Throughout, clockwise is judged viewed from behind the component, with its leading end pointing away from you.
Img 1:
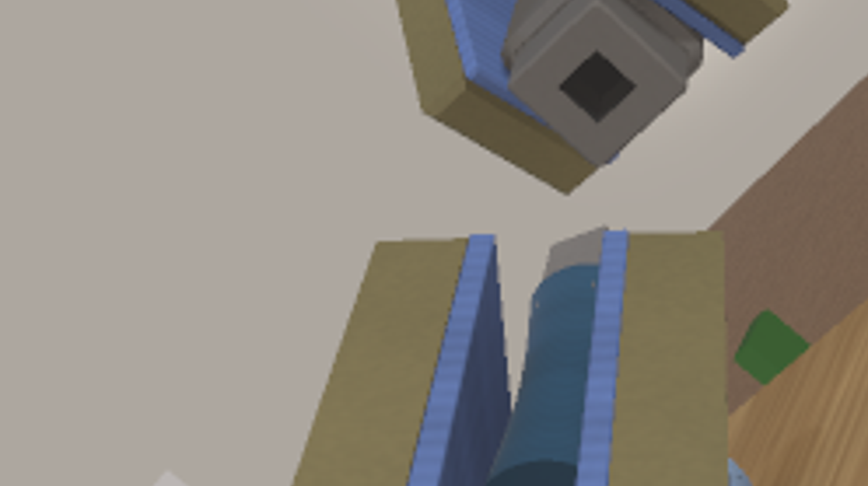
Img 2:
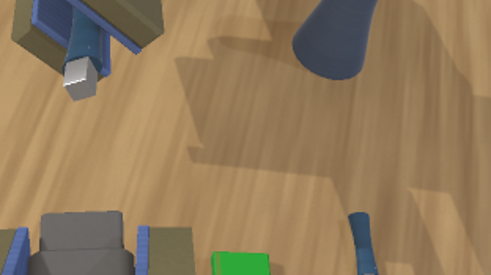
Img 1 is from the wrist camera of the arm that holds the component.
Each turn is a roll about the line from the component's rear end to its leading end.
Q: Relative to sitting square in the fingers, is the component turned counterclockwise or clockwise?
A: counterclockwise

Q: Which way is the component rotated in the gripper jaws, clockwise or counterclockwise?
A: counterclockwise
